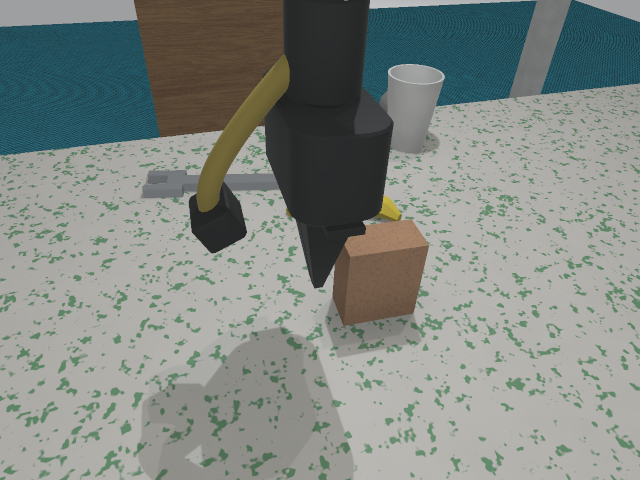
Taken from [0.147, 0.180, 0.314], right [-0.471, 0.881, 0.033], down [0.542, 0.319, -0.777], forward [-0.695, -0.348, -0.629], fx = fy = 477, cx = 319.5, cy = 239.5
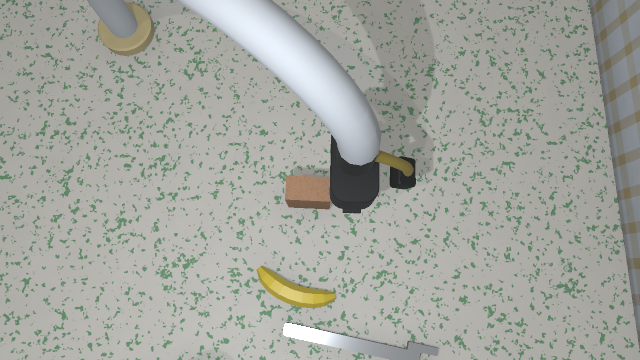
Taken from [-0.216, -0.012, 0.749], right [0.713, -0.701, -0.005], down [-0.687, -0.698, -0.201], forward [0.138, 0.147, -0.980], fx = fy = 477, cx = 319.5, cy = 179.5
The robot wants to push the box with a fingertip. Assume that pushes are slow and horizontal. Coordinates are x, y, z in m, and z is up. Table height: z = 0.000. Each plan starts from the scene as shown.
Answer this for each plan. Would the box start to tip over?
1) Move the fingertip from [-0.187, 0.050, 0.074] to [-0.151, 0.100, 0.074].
Yes
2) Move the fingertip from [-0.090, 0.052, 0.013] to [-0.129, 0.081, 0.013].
No
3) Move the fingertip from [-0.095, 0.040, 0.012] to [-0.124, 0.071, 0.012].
No
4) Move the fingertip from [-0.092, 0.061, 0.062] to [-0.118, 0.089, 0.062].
No
